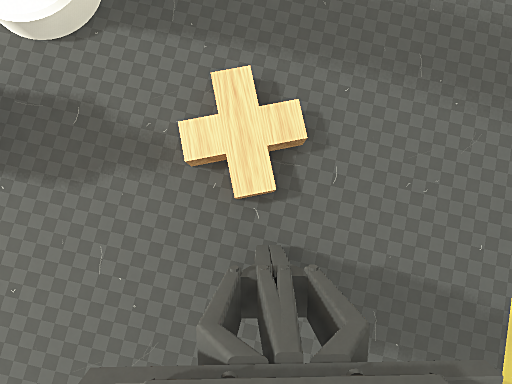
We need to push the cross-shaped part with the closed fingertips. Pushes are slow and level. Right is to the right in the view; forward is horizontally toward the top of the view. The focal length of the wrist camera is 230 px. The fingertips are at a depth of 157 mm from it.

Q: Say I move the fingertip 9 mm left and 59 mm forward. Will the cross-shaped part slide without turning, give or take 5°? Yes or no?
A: Yes
